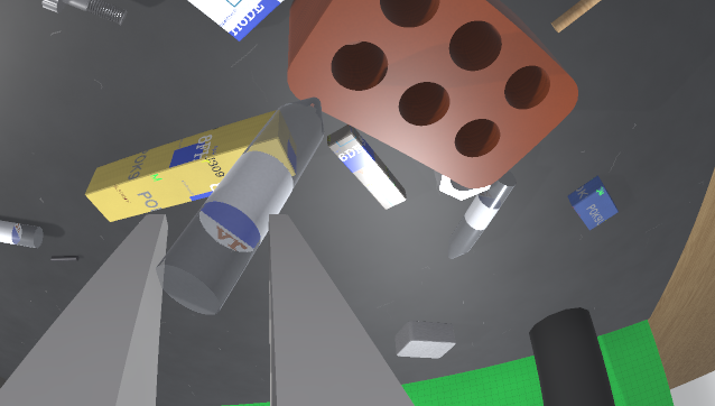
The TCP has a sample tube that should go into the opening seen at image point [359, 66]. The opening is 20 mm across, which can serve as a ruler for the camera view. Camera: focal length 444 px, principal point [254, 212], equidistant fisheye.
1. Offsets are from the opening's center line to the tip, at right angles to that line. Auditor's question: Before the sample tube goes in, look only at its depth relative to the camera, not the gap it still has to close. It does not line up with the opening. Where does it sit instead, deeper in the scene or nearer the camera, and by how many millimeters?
Deeper in the scene, 6.7 mm
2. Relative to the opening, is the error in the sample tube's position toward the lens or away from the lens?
Away from the lens
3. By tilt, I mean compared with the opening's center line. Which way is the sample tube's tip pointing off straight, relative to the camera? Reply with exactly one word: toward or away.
away
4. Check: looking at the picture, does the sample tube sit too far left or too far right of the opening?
Too far left
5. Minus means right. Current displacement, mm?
16.9 mm
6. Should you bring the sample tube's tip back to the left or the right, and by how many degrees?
The left, 21°
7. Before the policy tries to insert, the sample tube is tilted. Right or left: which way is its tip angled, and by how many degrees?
Right, 21 degrees
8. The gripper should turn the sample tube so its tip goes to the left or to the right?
So the tip goes to the left.
